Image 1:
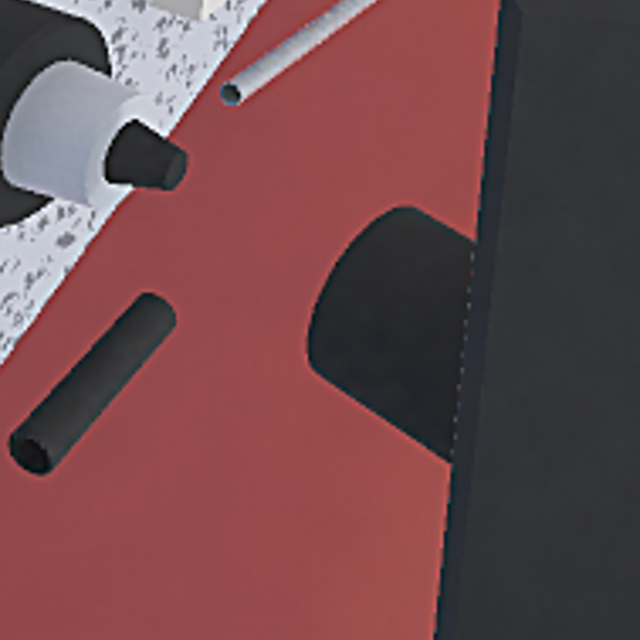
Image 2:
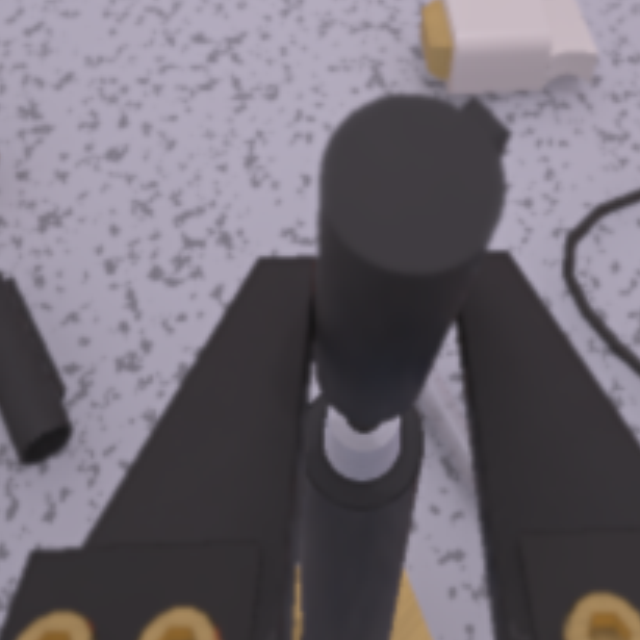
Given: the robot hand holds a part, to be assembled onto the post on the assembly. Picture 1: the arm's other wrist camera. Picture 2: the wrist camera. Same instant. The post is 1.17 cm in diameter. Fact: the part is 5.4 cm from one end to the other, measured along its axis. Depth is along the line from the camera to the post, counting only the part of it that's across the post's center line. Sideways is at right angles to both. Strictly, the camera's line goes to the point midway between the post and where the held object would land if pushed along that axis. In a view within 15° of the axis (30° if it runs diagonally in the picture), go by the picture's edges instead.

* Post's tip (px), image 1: (176, 171)
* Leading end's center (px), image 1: (367, 288)
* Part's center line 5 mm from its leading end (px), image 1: (416, 318)
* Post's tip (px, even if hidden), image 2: (365, 395)
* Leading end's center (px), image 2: (371, 359)
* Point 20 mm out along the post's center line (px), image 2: (371, 321)
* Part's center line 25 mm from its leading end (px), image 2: (385, 296)
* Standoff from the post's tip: 21.4 mm
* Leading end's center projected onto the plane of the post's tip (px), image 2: (364, 437)
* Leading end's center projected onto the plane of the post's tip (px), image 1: (137, 201)
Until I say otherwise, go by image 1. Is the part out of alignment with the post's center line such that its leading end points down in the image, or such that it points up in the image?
Up
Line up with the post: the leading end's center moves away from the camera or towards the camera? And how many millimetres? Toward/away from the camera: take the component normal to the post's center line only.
4.5 mm away
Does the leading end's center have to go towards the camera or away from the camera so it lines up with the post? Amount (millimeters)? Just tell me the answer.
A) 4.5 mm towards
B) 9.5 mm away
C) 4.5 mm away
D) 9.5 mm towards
C
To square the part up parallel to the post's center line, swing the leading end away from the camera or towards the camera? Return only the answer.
Towards
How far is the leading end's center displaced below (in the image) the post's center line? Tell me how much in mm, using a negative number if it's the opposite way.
3.4
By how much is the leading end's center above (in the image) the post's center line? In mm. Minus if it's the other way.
-3.4
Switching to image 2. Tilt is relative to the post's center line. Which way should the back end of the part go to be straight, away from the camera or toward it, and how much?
Away from the camera, 14 degrees.
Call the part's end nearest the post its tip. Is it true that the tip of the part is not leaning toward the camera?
Yes
